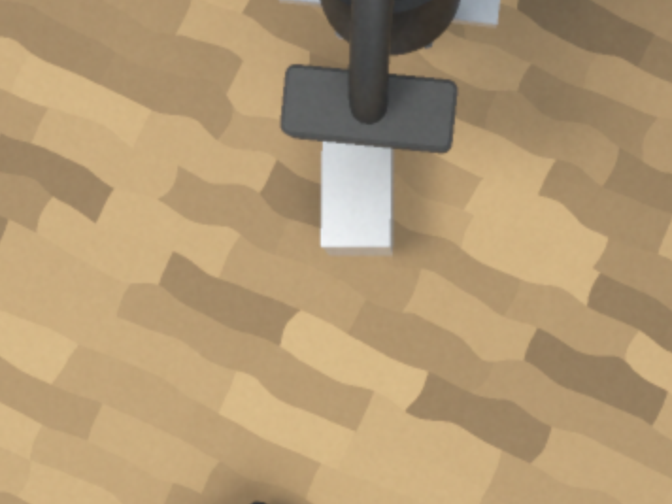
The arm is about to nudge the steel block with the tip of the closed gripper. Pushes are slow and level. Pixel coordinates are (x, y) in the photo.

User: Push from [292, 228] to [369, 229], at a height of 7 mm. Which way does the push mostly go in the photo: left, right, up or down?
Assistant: right

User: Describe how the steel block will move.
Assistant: It slides, and turns counterclockwise by about 40° (seen from above).
